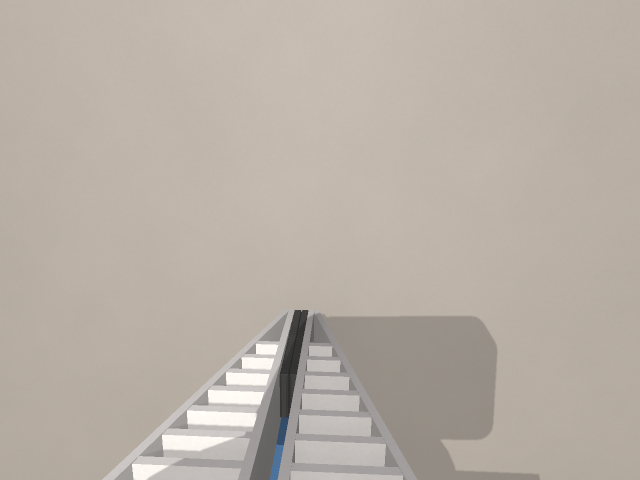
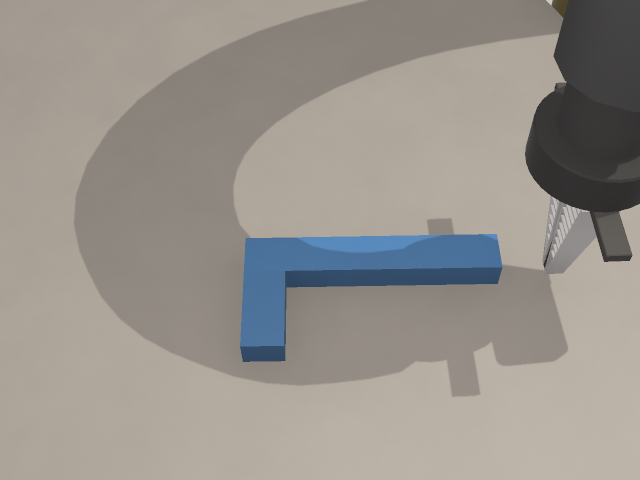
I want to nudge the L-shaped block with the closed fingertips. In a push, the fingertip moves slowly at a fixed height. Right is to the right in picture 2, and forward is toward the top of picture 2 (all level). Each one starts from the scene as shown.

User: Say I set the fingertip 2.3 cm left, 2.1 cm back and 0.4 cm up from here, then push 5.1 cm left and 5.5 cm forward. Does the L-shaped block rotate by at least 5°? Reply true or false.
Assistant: true

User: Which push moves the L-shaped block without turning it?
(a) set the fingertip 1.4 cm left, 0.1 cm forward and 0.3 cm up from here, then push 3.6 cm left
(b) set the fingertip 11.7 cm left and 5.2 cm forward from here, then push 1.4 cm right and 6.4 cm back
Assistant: (a)

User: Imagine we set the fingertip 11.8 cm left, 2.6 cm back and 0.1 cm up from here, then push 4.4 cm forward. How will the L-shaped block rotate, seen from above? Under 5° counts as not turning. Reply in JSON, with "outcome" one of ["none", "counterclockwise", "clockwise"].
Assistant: {"outcome": "counterclockwise"}
